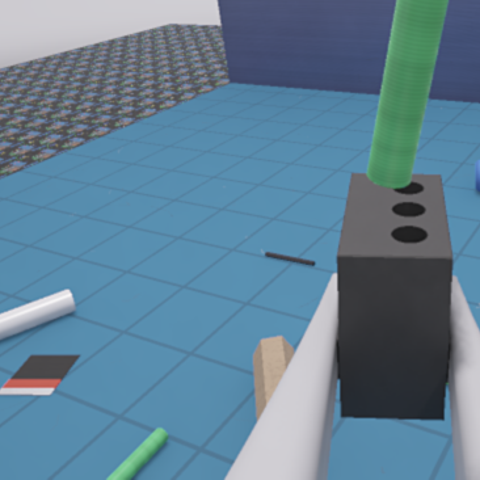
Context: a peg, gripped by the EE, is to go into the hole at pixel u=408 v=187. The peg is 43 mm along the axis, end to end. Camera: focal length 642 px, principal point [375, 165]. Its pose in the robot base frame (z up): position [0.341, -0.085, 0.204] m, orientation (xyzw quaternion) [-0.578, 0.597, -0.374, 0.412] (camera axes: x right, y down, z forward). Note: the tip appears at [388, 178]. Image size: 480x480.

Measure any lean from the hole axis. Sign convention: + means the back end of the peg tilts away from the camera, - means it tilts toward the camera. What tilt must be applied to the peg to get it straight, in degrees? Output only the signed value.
+3

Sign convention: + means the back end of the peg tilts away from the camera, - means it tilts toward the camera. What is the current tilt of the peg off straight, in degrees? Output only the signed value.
-3

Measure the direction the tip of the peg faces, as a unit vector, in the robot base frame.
[0.06, 0.22, -0.97]

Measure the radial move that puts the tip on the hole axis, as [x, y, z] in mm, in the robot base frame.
[52.2, -5.6, -0.2]

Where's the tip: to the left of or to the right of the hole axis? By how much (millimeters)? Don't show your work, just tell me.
left, 3.6 mm

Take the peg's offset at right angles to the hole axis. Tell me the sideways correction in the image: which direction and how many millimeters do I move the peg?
Right, 3.6 mm

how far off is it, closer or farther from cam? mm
closer, 52.3 mm

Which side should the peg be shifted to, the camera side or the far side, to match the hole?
The far side, 52.3 mm.

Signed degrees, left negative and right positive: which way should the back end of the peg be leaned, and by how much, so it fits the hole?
-9°

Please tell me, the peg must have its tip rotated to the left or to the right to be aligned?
To the right.
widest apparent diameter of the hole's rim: 32 px
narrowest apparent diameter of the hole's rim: 13 px
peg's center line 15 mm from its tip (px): [406, 81]
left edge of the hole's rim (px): [392, 187]
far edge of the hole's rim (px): [408, 181]
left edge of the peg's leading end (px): [366, 175]
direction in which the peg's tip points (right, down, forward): [-0.16, 0.89, 0.43]
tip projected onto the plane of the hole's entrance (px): [386, 322]
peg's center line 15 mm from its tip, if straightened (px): [389, 78]
